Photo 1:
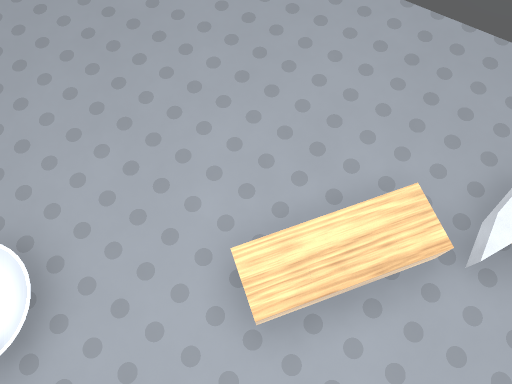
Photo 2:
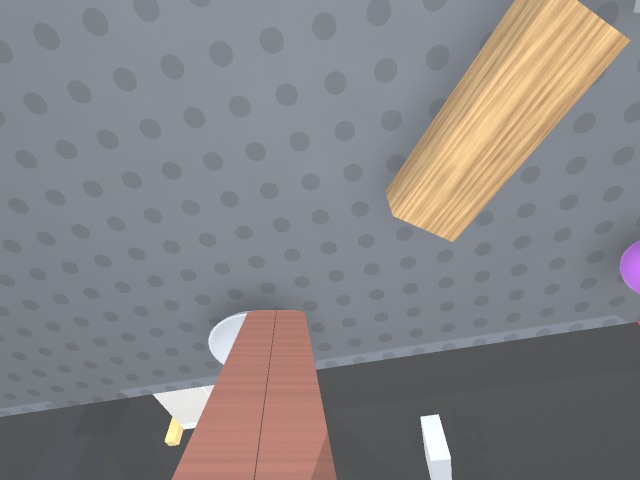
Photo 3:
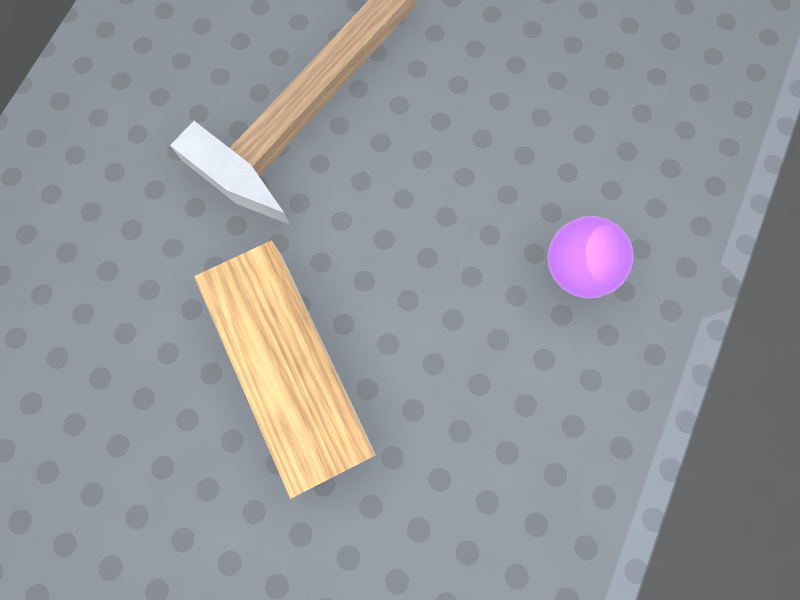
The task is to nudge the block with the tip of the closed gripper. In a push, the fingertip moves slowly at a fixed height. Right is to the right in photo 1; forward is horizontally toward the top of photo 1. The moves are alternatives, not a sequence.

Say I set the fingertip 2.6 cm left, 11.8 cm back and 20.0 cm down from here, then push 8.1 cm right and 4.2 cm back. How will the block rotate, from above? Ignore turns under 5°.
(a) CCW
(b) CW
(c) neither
a

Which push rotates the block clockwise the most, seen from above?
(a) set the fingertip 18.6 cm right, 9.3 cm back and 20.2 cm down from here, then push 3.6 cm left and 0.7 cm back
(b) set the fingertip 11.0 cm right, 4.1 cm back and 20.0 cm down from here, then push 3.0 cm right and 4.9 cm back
(b)

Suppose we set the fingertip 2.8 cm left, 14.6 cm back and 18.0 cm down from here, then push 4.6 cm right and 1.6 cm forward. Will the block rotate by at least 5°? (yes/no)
no

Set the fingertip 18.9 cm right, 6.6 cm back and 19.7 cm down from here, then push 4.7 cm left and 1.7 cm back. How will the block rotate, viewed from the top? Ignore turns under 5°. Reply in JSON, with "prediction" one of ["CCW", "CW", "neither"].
{"prediction": "neither"}

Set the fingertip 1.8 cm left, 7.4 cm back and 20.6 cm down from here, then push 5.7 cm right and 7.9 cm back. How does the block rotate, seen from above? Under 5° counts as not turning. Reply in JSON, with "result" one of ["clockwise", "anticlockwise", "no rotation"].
{"result": "anticlockwise"}

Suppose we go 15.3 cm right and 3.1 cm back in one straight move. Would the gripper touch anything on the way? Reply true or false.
false
